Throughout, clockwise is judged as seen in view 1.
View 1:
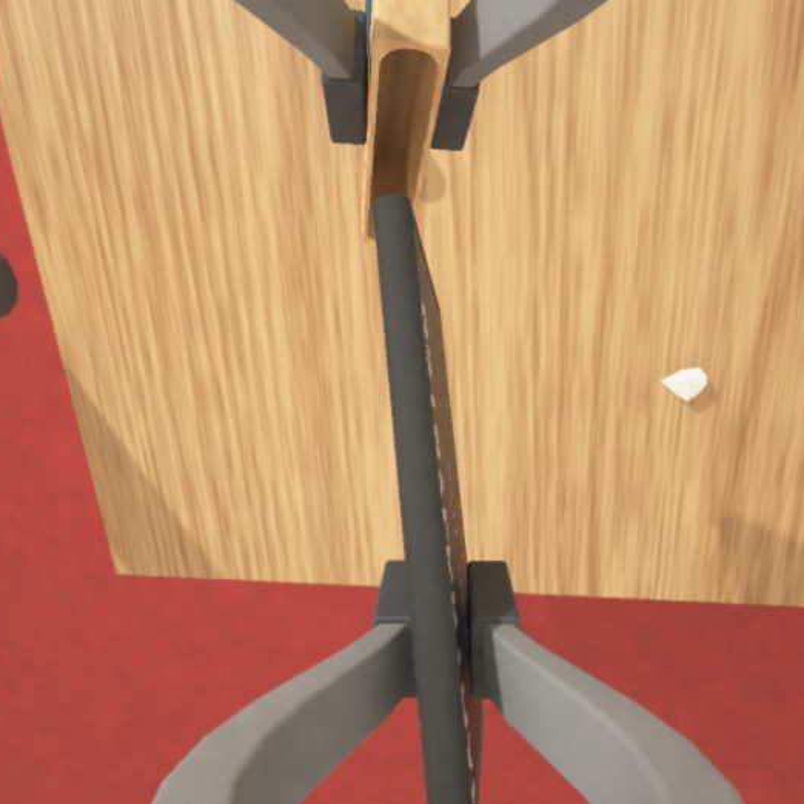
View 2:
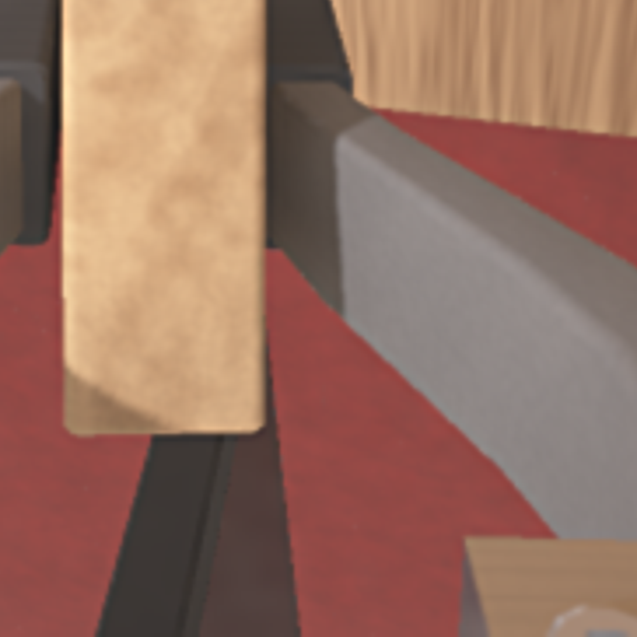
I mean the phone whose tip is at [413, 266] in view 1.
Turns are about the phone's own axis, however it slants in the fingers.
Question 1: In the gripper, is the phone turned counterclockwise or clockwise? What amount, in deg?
5 degrees counterclockwise
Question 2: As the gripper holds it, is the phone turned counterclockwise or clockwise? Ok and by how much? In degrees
5 degrees counterclockwise
